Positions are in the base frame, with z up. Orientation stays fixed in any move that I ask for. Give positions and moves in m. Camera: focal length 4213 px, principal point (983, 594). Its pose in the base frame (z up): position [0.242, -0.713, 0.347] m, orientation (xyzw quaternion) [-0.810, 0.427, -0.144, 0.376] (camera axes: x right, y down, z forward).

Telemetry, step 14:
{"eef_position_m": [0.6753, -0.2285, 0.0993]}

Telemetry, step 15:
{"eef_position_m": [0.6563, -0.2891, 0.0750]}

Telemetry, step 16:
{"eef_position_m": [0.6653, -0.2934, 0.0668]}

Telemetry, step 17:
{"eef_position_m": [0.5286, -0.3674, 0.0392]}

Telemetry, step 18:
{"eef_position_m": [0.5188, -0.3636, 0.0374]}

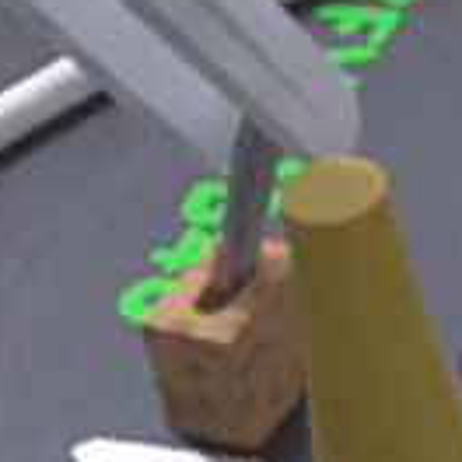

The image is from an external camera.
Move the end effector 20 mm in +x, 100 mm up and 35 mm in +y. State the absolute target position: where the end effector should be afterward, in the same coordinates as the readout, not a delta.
[0.5388, -0.3286, 0.1374]

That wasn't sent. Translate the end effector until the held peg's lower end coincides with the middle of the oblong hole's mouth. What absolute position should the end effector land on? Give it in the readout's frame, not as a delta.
[0.5162, -0.3639, 0.0361]
